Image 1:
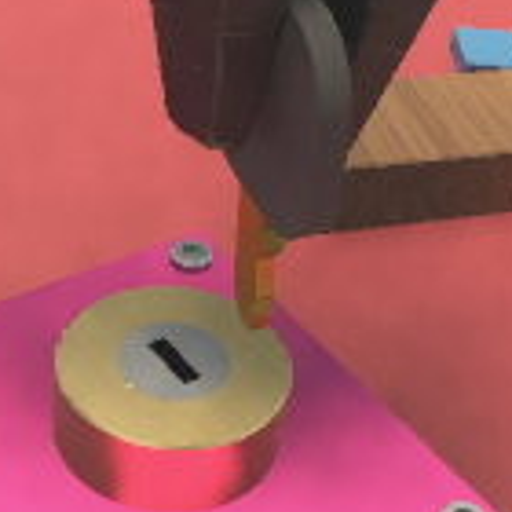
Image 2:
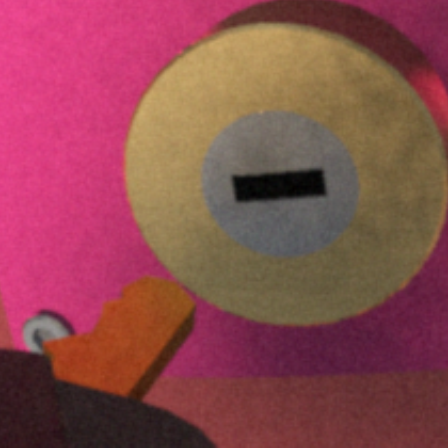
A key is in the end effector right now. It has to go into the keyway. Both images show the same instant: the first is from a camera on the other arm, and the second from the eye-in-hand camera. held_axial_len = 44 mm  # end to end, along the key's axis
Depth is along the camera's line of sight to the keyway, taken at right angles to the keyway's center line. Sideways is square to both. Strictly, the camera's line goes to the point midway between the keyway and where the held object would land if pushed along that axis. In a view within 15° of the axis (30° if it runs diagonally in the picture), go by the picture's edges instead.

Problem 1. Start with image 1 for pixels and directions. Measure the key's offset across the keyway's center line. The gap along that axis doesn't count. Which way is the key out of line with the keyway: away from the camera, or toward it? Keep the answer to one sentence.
It is out of line toward the camera.

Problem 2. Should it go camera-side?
No.

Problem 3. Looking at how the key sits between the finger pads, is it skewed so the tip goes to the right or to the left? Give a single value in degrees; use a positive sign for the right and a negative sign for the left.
+16.0

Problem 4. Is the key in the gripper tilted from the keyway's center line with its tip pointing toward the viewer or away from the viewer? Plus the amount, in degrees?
Away, 1.7°

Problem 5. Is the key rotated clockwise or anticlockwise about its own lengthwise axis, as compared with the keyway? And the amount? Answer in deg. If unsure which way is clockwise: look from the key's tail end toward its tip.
Clockwise, 13.5°

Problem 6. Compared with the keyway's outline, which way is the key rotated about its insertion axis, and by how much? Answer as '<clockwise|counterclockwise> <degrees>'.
clockwise 13.5

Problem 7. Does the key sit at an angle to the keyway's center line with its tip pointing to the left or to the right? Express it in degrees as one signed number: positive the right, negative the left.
+2.7

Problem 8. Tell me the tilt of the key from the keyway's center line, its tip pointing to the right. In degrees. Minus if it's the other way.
+2.7
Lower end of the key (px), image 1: (253, 322)
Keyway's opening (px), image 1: (173, 360)
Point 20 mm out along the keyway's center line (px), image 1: (187, 229)
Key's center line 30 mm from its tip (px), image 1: (272, 100)
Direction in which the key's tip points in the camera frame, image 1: [0.04, 0.77, 0.63]
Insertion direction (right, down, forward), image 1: [-0.01, 0.78, 0.62]
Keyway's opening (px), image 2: (278, 185)
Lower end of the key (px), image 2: (159, 290)
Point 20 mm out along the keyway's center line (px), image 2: (212, 294)
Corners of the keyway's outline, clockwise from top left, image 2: (230, 175), (323, 167), (327, 195), (235, 202)
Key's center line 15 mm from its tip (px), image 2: (83, 378)
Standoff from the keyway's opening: 10 mm
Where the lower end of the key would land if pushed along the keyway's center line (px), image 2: (198, 237)
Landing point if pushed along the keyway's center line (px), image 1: (243, 388)
